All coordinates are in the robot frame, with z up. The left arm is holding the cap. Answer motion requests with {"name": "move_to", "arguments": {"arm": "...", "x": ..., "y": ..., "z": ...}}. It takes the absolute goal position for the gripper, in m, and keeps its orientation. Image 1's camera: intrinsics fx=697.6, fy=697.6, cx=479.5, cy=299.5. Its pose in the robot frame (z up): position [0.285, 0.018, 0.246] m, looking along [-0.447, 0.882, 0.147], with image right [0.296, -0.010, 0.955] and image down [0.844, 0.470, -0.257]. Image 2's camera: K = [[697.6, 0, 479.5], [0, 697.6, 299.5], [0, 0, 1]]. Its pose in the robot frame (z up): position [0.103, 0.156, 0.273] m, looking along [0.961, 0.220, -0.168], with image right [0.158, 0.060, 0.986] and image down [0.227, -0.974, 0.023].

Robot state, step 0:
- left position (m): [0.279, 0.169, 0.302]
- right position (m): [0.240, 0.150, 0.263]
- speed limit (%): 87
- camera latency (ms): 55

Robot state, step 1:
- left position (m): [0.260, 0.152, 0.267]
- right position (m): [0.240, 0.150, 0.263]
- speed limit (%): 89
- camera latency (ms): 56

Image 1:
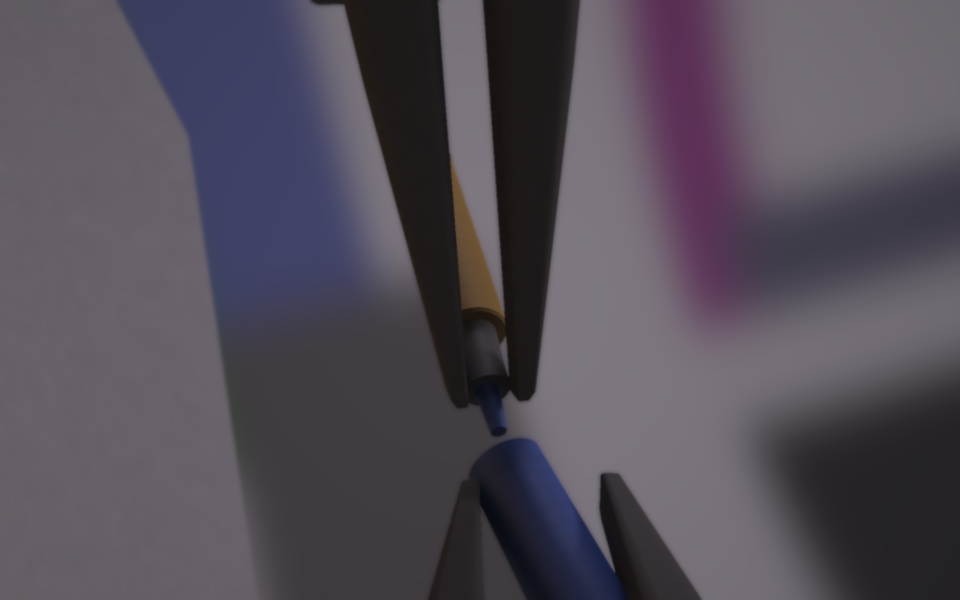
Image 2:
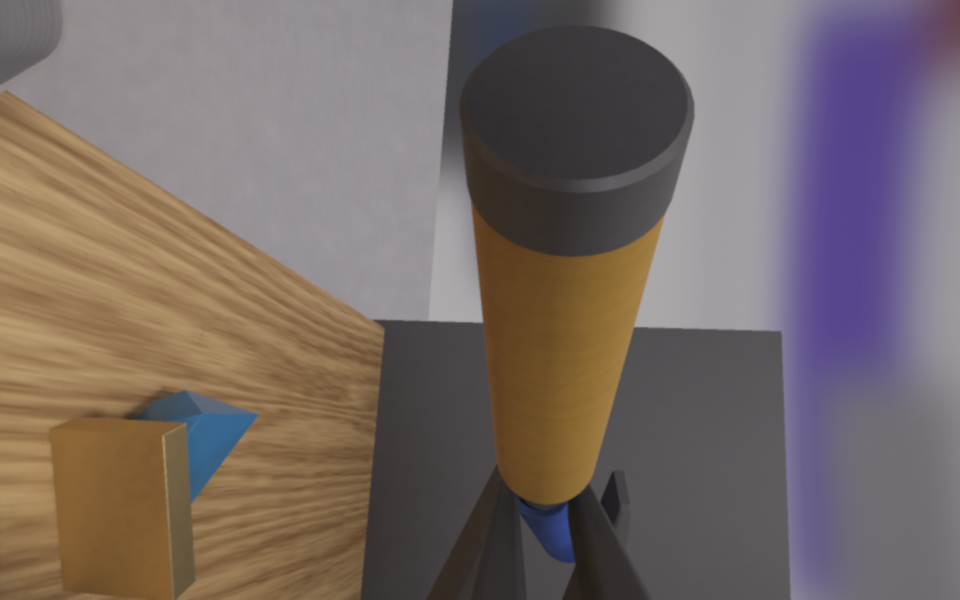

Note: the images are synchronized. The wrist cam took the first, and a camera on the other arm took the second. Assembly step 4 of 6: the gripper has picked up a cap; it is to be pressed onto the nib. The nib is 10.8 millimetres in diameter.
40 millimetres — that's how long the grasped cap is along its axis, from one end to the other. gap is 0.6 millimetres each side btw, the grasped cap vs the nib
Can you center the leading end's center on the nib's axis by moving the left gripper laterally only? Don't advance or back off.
{"name": "move_to", "arguments": {"arm": "left", "x": 0.258, "y": 0.147, "z": 0.267}}

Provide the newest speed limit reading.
89%

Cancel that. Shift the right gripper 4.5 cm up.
{"name": "move_to", "arguments": {"arm": "right", "x": 0.240, "y": 0.150, "z": 0.308}}
